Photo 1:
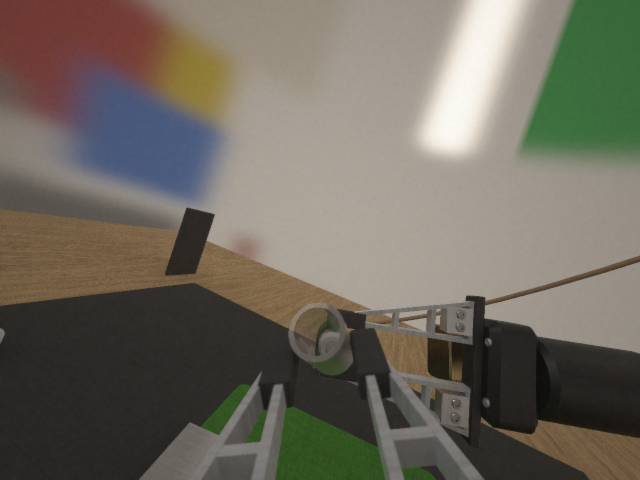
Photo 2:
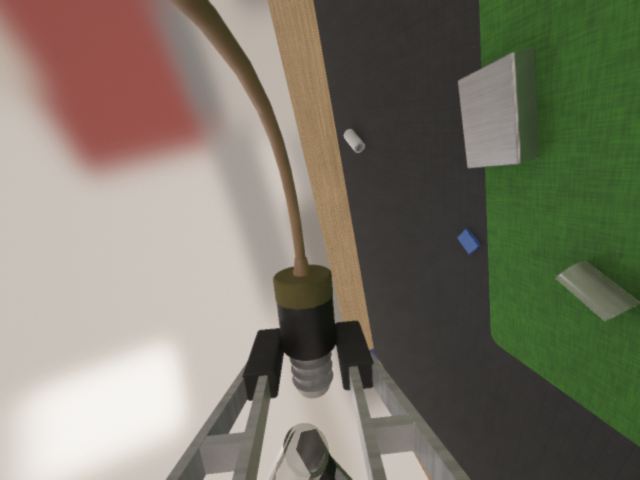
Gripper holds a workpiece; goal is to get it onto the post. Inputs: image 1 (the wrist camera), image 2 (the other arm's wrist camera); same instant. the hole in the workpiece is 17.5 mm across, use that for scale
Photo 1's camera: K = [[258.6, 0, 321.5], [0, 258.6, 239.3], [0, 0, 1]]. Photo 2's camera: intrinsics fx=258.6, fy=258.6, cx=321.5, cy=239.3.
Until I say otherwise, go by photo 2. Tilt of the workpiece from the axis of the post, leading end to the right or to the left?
right
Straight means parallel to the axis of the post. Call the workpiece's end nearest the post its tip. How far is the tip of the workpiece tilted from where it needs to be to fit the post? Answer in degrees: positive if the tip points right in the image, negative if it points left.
+20°
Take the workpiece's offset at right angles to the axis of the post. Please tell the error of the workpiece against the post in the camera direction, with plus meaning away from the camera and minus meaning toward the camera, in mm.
+1.2 mm
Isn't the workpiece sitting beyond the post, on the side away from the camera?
Yes
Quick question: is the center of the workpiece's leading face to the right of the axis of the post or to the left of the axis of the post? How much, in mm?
6.0 mm left
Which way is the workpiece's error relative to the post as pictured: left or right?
Left
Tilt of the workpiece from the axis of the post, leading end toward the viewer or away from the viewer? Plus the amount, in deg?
16° toward
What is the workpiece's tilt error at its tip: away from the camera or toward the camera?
The tip is off by 16° toward the camera.
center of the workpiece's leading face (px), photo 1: [332, 350]
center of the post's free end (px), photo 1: [332, 348]
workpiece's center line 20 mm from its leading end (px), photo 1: [324, 340]
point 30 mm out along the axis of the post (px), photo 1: [332, 362]
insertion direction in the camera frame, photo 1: [0.04, 0.18, 0.98]
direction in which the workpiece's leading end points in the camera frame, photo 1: [0.20, 0.55, 0.81]
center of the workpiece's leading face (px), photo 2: [306, 448]
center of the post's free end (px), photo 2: [313, 385]
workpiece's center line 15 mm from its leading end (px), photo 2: [297, 465]
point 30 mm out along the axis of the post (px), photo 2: [319, 443]
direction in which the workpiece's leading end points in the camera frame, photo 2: [0.31, -0.86, -0.40]
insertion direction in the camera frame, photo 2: [-0.08, -0.97, -0.22]
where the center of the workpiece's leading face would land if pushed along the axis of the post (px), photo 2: [299, 385]
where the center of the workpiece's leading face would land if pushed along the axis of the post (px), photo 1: [332, 337]
